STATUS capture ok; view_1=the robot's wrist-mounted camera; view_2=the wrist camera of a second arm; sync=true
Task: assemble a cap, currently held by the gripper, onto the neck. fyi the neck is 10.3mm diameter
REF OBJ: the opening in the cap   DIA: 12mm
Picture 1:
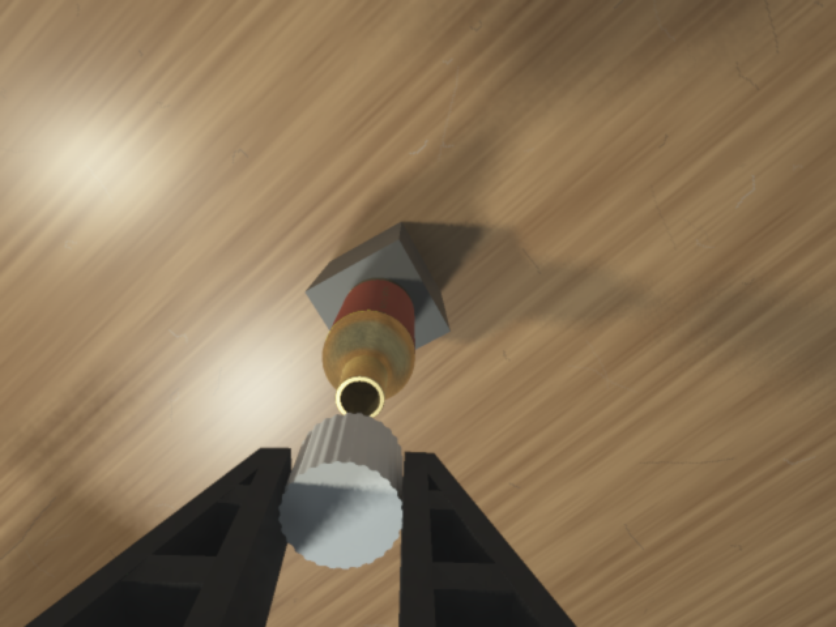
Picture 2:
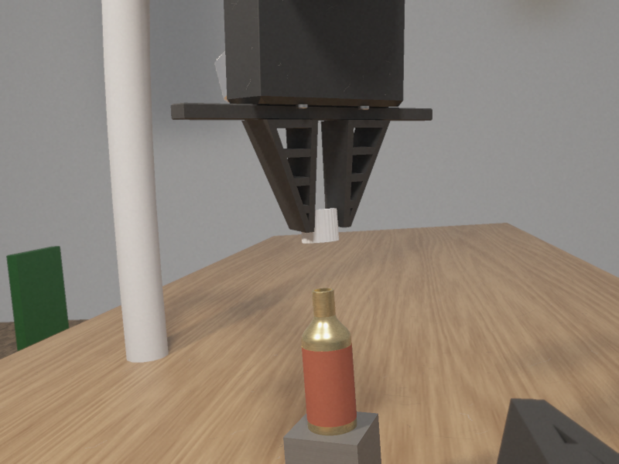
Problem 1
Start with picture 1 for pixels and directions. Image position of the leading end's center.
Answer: (351, 460)

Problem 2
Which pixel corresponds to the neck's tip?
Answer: (360, 399)

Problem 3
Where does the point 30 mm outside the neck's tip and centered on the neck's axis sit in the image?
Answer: (340, 488)

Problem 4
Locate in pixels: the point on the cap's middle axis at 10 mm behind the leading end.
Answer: (344, 496)

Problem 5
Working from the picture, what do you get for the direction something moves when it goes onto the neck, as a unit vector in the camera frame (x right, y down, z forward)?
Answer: [-0.01, -0.28, 0.96]

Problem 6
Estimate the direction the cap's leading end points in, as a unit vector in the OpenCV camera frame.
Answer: [-0.03, -0.25, 0.97]

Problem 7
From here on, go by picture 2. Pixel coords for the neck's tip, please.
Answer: (322, 289)

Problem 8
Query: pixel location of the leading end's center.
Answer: (320, 241)

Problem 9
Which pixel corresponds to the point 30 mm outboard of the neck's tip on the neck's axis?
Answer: (318, 225)

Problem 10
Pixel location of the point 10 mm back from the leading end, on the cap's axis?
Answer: (318, 219)

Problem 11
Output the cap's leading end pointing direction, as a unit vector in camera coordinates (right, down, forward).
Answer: [0.08, 1.00, 0.05]

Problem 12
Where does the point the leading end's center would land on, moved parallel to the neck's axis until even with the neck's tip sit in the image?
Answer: (323, 289)

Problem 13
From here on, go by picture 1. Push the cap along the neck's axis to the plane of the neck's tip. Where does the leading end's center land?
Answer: (363, 399)

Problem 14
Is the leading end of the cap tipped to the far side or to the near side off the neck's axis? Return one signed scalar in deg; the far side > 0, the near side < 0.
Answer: 1.9

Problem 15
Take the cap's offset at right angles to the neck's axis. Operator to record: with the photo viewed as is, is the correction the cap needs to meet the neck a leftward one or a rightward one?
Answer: Leftward

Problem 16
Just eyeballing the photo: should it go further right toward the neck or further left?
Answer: It should go further left.

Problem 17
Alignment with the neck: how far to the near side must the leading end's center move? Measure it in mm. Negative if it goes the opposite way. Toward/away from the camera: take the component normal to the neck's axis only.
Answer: -0.2

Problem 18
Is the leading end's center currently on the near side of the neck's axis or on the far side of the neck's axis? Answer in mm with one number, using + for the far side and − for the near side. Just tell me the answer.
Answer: -0.2

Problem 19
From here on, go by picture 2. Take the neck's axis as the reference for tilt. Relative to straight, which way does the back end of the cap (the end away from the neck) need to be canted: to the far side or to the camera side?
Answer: Camera side

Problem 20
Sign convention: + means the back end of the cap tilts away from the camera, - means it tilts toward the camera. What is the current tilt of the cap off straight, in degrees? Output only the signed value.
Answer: +2.0
